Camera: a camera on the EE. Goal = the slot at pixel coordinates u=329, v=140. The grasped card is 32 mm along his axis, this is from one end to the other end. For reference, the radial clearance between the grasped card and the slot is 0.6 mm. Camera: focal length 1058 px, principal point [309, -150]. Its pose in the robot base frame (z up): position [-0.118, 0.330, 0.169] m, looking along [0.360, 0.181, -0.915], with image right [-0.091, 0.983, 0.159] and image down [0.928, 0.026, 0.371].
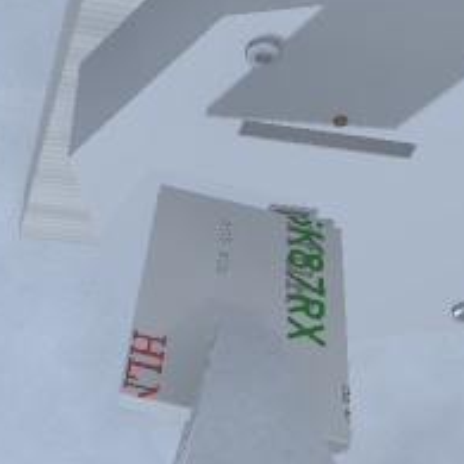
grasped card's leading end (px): [249, 211]
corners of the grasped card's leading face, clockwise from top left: [161, 182], [341, 227], [336, 239], [157, 195]
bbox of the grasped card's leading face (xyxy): [157, 182, 341, 239]
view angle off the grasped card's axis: 39 deg
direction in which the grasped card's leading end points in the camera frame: [-0.01, -0.35, 0.94]
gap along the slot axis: 11 mm
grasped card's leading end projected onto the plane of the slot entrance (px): [247, 142]
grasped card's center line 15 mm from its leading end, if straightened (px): [253, 325]

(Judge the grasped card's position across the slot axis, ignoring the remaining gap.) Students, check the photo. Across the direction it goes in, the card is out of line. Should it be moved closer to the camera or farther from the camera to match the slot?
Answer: Farther

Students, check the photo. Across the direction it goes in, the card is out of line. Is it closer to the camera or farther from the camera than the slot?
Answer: Closer

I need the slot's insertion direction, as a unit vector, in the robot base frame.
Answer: [-0.29, 0.05, -0.96]

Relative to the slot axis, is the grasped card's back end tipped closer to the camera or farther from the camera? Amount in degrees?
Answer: closer, 18 deg

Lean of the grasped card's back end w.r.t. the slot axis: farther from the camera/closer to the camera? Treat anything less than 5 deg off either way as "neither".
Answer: closer

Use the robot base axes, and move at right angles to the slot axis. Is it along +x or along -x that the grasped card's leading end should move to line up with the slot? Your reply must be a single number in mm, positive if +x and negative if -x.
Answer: -1

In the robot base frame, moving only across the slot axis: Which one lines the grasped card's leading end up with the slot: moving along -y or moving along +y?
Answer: +y
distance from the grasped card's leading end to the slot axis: 11 mm
